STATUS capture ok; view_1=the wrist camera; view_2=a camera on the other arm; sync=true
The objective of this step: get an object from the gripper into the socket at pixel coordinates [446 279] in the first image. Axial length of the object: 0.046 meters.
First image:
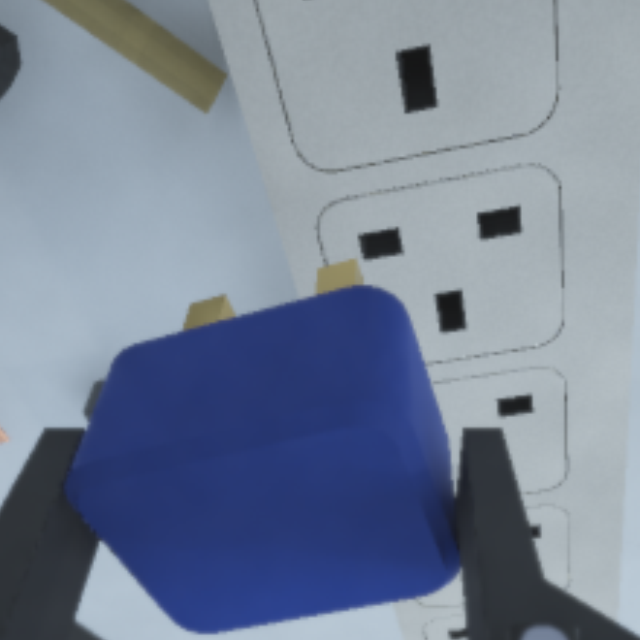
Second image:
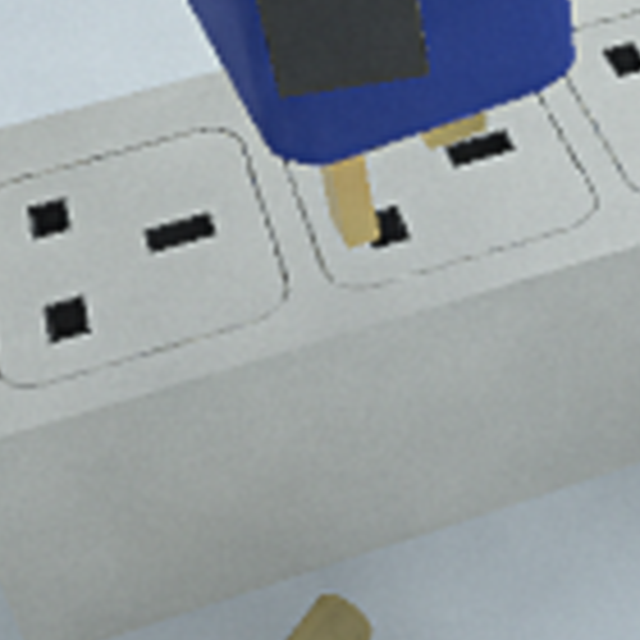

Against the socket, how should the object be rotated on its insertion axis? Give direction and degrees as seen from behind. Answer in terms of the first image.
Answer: Clockwise 6°

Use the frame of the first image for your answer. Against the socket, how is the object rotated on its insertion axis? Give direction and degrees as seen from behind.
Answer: Anticlockwise 6°

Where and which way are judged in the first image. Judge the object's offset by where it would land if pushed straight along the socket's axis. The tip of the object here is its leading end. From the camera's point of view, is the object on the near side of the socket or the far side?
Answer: The near side.

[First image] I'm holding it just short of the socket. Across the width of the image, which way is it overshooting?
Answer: To the left.

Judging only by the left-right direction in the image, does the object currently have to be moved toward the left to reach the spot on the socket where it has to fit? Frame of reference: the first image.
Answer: No

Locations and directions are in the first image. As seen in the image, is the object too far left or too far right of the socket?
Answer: Too far left
